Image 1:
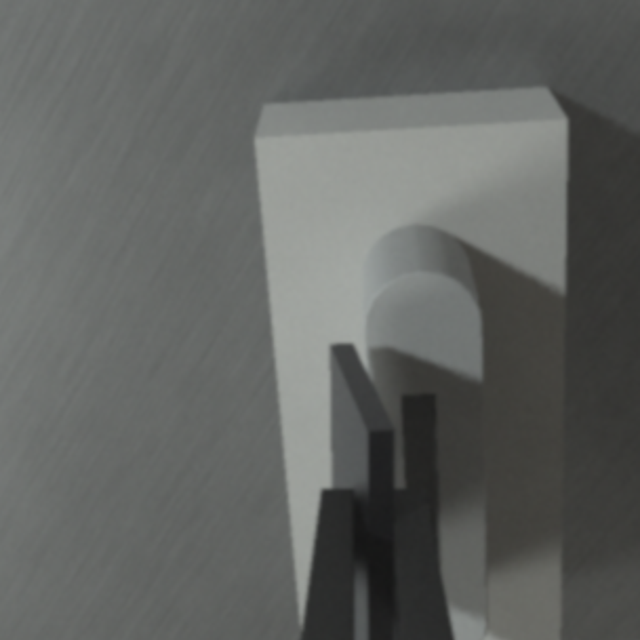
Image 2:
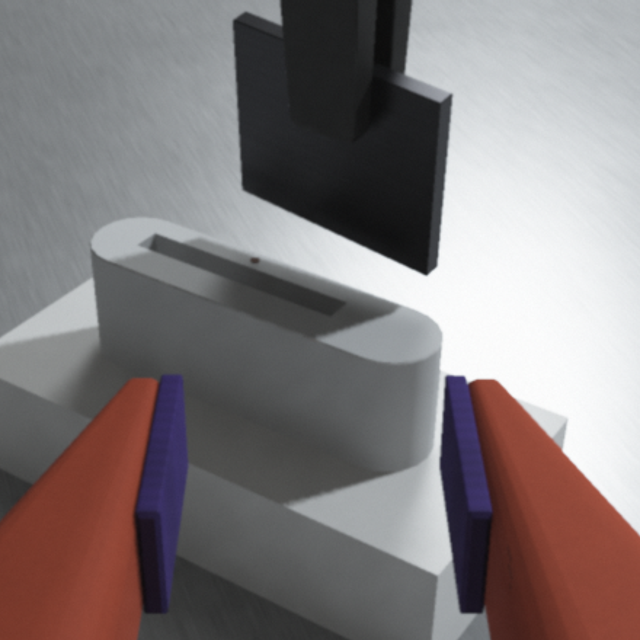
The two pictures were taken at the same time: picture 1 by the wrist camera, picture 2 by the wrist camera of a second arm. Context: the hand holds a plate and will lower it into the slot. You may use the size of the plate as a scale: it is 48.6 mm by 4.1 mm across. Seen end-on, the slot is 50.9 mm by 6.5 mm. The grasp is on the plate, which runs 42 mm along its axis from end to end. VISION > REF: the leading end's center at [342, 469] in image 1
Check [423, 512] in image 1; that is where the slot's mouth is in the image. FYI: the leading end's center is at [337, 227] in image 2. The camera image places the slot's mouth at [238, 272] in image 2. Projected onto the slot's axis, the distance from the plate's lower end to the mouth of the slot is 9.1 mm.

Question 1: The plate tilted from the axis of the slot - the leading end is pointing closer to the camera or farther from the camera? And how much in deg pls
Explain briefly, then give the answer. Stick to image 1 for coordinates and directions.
If it were straight, the plate would be seen about 29° from end-on
It's seen about 25° from end-on
Its tail end leans 29 - 25 = 4° closer to the camera, so its leading end points farther from the camera
Answer: Farther, 4°

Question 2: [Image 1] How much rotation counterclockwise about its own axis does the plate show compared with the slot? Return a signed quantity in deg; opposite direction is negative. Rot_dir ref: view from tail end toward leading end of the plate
-3

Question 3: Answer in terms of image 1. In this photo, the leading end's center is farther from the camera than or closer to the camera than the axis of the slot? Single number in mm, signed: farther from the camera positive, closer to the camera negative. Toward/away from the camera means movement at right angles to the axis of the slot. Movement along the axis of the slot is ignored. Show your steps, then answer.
Image 1: leading end at [342, 469], slot at [423, 512]
Image 2: leading end at [337, 227], slot at [238, 272]
Let g be the gap along the axis, d the offset away from image 1's camera, and s the offset to the right in image 1
s ≈ -14.8 mm
In image 1 it looks -9.2 mm out along the axis: 0.51 g + 0.86 d + 0.05 s = -9.2
In image 2 it looks 9.2 mm out along the axis: 0.85 g + 0.31 d - 0.41 s = 9.2
Solving: g = 9.3 mm, d = -15.3 mm
Answer: -15.3

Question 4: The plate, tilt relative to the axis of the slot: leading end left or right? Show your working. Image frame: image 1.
Leading end at [342, 469]
30 mm back along its center line: [368, 543]
If it were straight, that would be at [340, 558]
The difference has a component of 28.3 px right
At about 6.19 px/mm, that's 28.3 / 6.19 = 4.6 mm
Its tail end leans asin(4.6 / 30) = 9° that way, so its leading end points left
Answer: Left
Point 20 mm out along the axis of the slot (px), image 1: [428, 569]
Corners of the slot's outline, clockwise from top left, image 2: [136, 245], [155, 233], [347, 302], [330, 316]
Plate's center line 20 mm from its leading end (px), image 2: [337, 150]
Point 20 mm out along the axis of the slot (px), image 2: [236, 189]
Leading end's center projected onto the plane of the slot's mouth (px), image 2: [335, 264]
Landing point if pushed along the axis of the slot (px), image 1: [342, 446]

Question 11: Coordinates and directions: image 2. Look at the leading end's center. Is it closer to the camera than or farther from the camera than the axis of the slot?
Farther

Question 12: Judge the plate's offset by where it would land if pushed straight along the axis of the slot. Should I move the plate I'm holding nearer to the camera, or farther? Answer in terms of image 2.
I should move it nearer.

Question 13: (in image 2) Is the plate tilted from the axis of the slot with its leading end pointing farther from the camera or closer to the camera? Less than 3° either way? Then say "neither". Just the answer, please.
Farther

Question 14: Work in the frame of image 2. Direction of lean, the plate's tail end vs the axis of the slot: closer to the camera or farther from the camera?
Closer
